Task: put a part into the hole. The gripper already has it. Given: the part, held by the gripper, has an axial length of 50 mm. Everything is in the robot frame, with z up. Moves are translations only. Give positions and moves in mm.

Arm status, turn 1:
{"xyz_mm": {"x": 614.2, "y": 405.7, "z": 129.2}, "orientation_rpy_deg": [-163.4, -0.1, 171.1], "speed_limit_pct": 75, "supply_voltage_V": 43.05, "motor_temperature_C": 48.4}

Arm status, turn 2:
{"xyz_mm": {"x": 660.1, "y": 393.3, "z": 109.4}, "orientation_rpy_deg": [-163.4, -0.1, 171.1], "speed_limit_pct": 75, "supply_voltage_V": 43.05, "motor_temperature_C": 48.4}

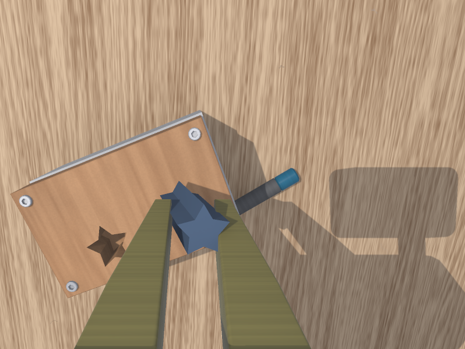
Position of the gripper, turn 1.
{"x": 614.2, "y": 405.7, "z": 129.2}

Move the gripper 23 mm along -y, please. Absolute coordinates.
{"x": 660.1, "y": 370.3, "z": 109.4}
